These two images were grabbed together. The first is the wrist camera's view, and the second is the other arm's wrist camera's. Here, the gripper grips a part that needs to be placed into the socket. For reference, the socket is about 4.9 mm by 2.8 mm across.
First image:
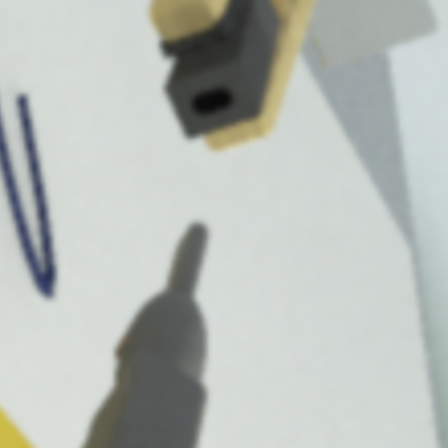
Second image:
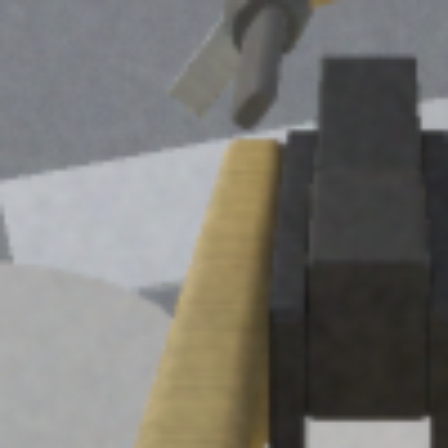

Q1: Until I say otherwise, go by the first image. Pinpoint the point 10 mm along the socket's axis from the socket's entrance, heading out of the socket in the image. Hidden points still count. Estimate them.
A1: (200, 143)
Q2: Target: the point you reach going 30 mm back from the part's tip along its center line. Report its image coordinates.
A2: (147, 415)
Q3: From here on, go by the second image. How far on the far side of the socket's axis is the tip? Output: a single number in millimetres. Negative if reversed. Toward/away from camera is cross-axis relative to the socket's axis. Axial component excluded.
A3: 5.1
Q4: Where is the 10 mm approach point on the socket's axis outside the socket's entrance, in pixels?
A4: (368, 57)
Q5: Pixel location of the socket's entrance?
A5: (368, 117)
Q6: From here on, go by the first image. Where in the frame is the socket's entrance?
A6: (212, 101)
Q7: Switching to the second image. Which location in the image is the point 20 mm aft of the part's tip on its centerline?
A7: (267, 7)
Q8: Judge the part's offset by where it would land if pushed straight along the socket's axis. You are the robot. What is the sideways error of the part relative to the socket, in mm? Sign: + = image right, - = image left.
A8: -8.7 mm
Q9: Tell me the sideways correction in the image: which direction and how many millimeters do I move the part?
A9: Right, 8.7 mm
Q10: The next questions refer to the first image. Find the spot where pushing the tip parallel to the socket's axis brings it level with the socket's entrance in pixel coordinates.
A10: (207, 185)
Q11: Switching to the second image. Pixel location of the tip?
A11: (252, 110)
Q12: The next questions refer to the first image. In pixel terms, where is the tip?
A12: (194, 234)
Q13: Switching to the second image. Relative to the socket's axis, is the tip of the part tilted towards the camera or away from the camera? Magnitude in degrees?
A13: 0 deg
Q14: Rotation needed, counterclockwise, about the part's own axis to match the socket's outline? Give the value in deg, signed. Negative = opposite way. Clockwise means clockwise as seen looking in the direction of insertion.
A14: -37
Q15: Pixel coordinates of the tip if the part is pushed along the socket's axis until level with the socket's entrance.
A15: (242, 179)
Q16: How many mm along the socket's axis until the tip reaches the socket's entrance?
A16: 10.6 mm
